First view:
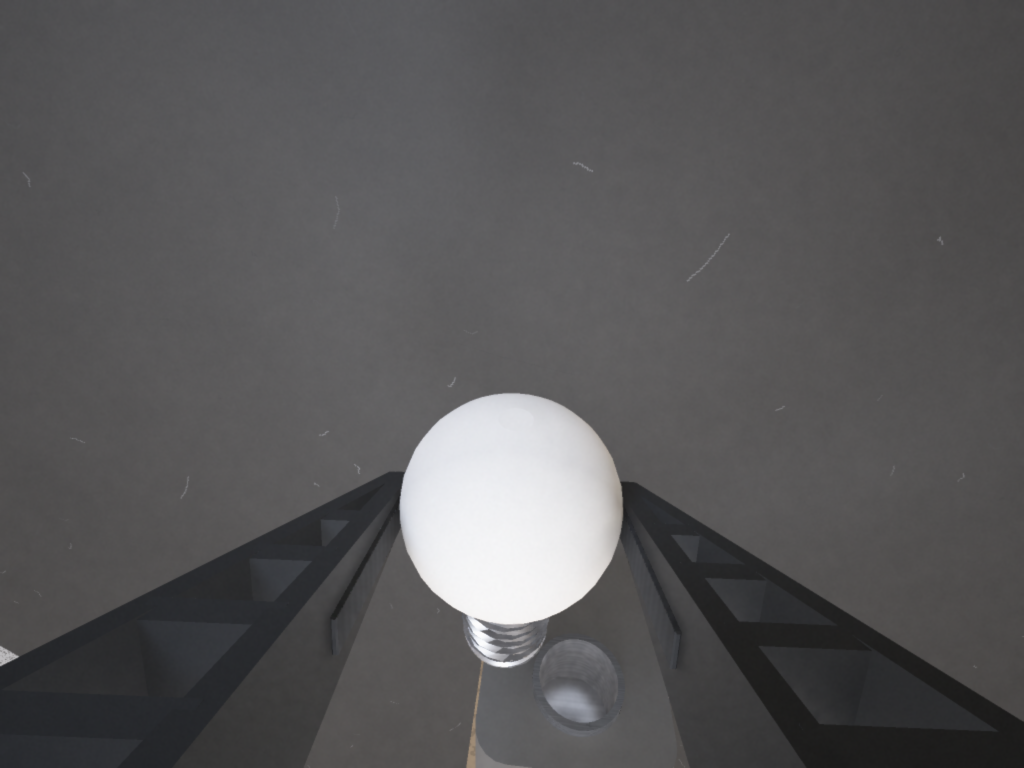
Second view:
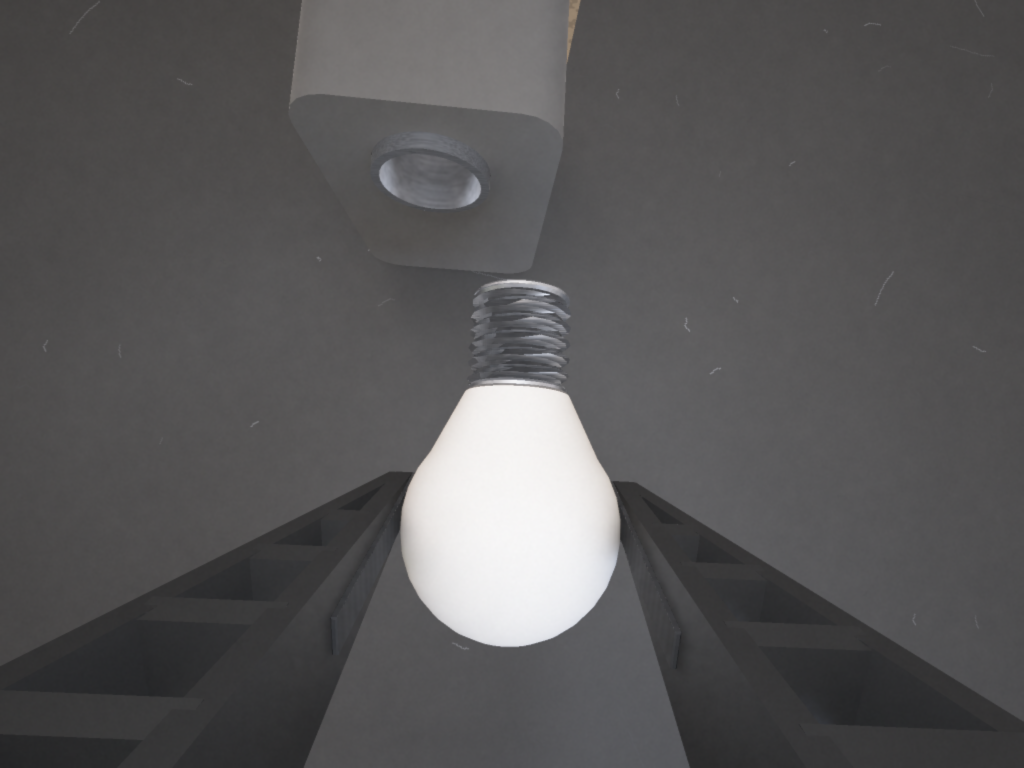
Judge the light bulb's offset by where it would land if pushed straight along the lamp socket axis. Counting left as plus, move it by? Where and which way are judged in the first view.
-16.8 mm
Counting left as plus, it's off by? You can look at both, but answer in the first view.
16.8 mm
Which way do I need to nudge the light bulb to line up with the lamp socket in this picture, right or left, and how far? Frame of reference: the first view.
Right, 16.8 mm
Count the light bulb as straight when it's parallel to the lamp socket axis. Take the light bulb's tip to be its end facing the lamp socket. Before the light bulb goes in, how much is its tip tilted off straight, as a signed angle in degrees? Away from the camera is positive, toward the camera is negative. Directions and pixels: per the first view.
+4°
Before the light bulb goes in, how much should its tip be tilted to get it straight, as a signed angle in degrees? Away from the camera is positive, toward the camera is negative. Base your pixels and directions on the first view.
-4°
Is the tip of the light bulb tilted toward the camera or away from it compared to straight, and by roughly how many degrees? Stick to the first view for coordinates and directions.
Away from the camera, 4°
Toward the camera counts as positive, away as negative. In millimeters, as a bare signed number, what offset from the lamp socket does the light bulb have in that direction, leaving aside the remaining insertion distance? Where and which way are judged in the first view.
3.2
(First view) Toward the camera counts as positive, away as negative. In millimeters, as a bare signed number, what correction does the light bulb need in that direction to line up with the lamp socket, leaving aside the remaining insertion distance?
-3.2
